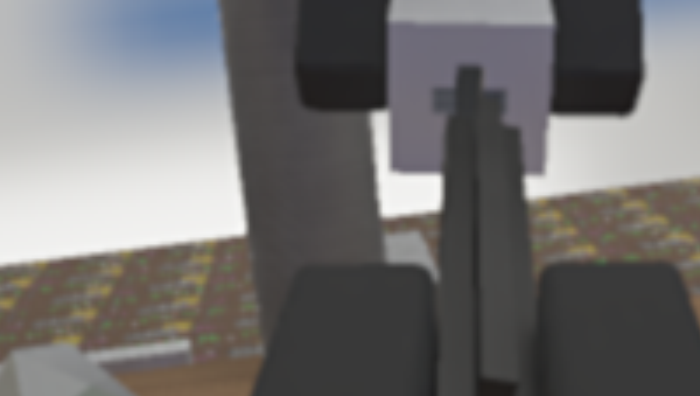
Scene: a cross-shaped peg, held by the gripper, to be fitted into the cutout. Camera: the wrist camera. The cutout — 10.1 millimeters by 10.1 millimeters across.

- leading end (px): (481, 131)
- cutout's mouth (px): (469, 101)
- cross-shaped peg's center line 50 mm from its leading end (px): (486, 326)
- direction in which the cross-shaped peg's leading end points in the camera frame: [0.00, -0.45, 0.89]
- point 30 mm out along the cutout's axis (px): (469, 192)
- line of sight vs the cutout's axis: 20°
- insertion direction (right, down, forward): [0.00, -0.45, 0.89]
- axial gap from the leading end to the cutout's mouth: 11.0 mm
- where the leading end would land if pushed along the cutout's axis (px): (481, 101)
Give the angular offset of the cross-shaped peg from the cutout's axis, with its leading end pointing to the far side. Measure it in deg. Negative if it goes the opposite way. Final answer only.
0
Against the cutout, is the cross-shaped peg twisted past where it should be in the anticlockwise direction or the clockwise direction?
clockwise
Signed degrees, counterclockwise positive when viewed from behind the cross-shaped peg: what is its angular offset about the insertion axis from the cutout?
-10
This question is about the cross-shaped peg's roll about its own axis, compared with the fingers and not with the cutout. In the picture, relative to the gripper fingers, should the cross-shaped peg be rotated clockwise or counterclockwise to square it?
It should be rotated counterclockwise.
